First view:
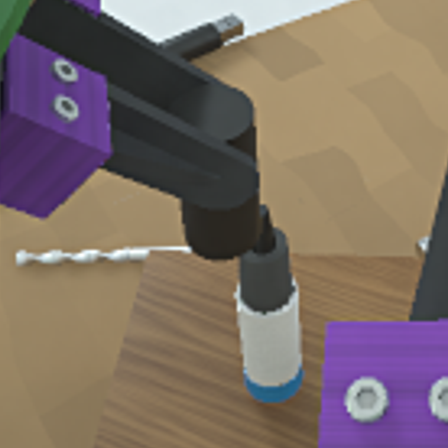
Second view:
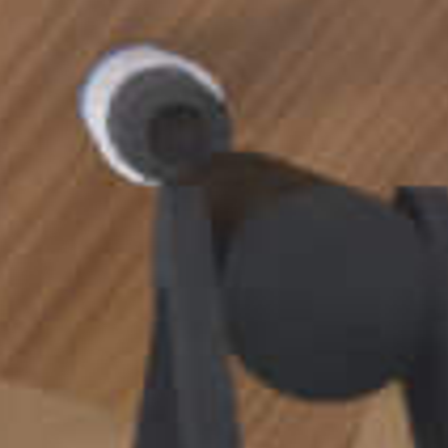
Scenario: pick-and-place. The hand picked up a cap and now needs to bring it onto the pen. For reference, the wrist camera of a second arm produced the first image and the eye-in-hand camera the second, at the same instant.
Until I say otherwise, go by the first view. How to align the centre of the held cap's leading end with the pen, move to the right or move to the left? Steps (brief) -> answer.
Leading end at (223, 231), pen at (259, 210)
Gap along the axis ≈ 0.5 mm
Pushed straight on, it lands at (223, 233)
Its miss has a component of 38.8 px to the left
Scale that way ≈ 4.91 px/mm
Offset = 38.8 / 4.91 = 7.9 mm
Answer: Right
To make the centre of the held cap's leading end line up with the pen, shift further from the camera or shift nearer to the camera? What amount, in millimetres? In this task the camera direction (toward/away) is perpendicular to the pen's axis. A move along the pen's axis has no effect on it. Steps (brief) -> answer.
Leading end at (223, 231), pen at (259, 210)
Gap along the axis ≈ 0.5 mm
Pushed straight on, it lands at (223, 233)
Its miss has a component of 17.9 px nearer to the camera
Scale that way ≈ 3.6 px/mm
Offset = 17.9 / 3.6 = 5.0 mm
Answer: 5.0 mm further
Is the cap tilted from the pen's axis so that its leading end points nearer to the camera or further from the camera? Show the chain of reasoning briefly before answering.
Leading end at (223, 231)
30 mm back along its center line: (213, 127)
If it were straight, that would be at (209, 122)
The difference has a component of 5.2 px nearer to the camera
At about 3.63 px/mm, that's 5.2 / 3.63 = 1.4 mm
Its rear end leans asin(1.4 / 30) = 3° that way, so its leading end points further from the camera
Answer: Further
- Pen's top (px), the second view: (188, 143)
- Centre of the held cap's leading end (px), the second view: (237, 233)
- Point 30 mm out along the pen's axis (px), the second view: (233, 179)
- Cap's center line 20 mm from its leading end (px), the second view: (285, 266)
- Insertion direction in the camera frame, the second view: [0.07, -0.11, 0.99]
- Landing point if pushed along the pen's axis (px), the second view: (237, 233)
